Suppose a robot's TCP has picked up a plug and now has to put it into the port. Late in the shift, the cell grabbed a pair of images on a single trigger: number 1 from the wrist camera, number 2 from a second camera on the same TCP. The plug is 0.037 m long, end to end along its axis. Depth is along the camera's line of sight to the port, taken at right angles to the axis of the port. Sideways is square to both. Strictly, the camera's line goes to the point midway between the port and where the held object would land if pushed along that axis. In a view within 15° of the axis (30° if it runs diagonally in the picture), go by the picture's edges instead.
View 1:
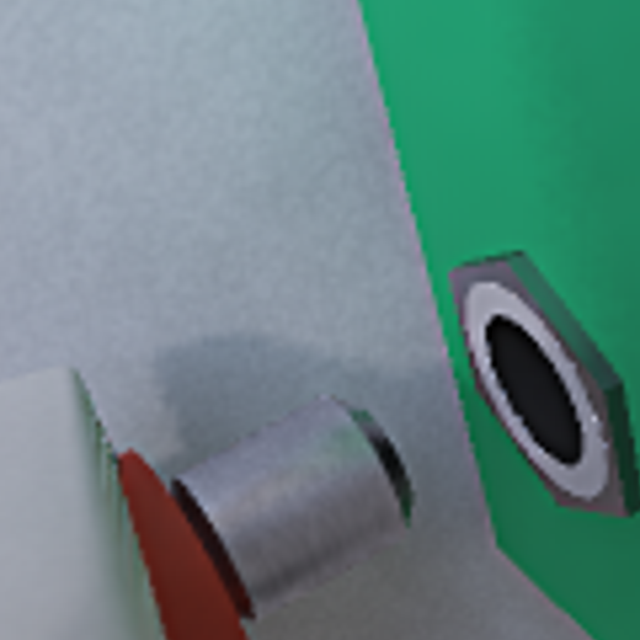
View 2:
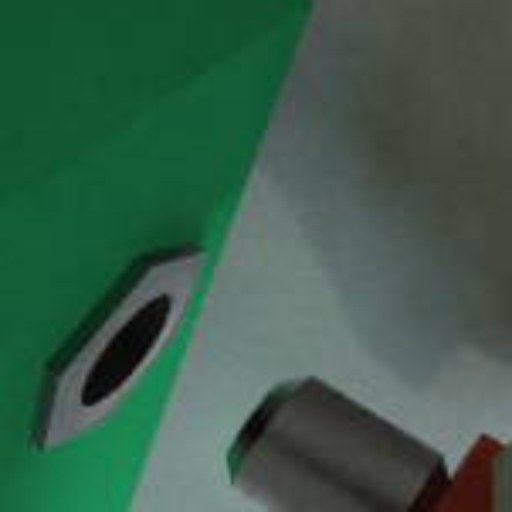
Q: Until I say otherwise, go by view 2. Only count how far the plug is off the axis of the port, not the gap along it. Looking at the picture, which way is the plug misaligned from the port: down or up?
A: Up

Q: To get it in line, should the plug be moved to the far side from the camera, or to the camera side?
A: To the camera side, 0.9 mm.
